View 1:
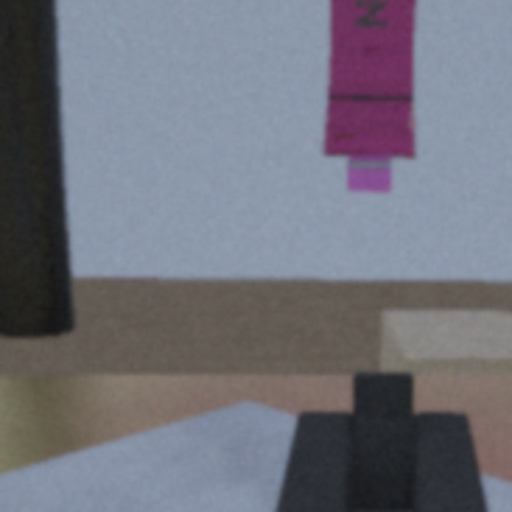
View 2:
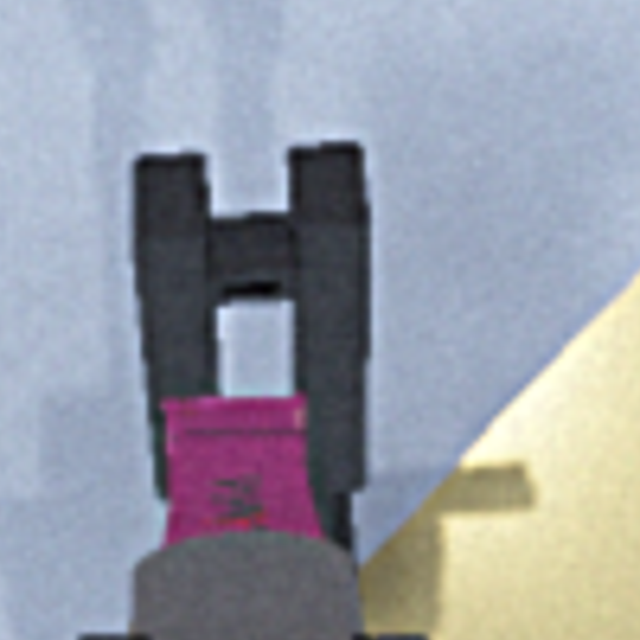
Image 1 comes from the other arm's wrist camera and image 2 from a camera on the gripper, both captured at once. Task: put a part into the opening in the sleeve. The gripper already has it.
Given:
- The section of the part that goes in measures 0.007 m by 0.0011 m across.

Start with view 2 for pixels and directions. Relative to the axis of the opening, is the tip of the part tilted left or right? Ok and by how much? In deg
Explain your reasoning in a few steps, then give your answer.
Tip at (233, 401)
30 mm back along its center line: (240, 528)
If it were straight, that would be at (235, 527)
The difference has a component of 5.3 px right
At about 10.68 px/mm, that's 5.3 / 10.68 = 0.5 mm
Its tail end leans asin(0.5 / 30) = 1° that way, so its tip points left
=> 1° left

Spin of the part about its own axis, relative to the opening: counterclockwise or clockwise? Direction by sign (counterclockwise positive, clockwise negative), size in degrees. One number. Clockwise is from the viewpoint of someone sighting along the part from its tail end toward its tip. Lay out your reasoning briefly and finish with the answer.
Across its tip, its midline runs from (201, 402) to (266, 399)
Matched to the opening, that would run from (201, 403) to (266, 399)
So it's rolled about 1° clockwise
=> -1

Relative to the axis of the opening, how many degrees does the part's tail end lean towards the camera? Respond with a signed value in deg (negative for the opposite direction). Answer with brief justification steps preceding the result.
If it were straight, the part would be seen about 23° from end-on
It's seen about 23° from end-on
Its tail end leans 23 - 23 = 0°
=> 0

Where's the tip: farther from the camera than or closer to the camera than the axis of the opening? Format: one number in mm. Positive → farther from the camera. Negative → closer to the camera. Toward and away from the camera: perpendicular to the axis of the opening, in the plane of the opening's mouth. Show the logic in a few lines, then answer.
View 2: tip at (233, 401), opening at (252, 288)
View 1: tip at (369, 191), opening at (383, 373)
Let g be the gap along the axis, d the offset away from view 2's camera, and s the offset to the right in view 2
s ≈ -2.5 mm
In view 2 it looks 11.6 mm out along the axis: 0.33 g + 0.94 d + 0.02 s = 11.6
In view 1 it looks 28.8 mm out along the axis: 0.99 g - 0.11 d = 28.8
Solving: g = 29.3 mm, d = 2.1 mm
=> +2.1

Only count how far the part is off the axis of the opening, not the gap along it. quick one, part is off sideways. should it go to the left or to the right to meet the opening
to the right

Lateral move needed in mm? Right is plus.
2.5 mm
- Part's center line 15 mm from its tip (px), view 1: (371, 94)
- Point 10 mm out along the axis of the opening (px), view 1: (384, 312)
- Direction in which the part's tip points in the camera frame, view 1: [-0.03, 0.99, 0.13]
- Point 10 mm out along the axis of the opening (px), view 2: (253, 318)
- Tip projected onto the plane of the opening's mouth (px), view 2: (232, 306)
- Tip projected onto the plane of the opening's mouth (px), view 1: (367, 374)

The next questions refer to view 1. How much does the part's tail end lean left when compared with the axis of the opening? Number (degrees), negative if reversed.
-1

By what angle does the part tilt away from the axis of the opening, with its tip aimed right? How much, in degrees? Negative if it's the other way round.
-1
